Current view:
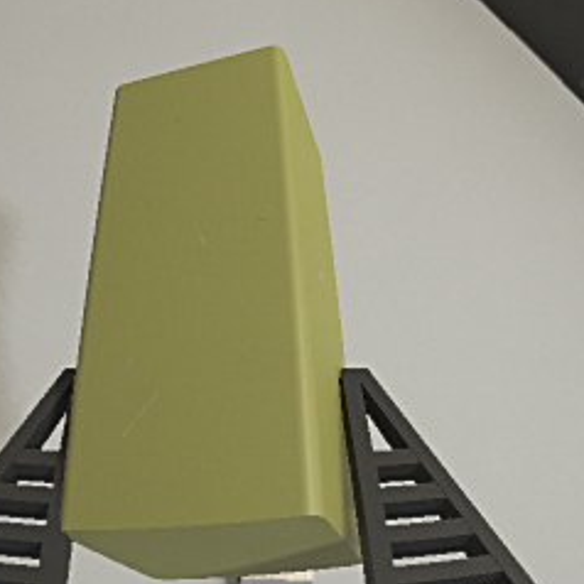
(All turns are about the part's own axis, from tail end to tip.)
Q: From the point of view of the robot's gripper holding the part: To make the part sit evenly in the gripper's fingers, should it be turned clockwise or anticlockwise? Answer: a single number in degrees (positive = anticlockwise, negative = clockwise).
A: -18.7
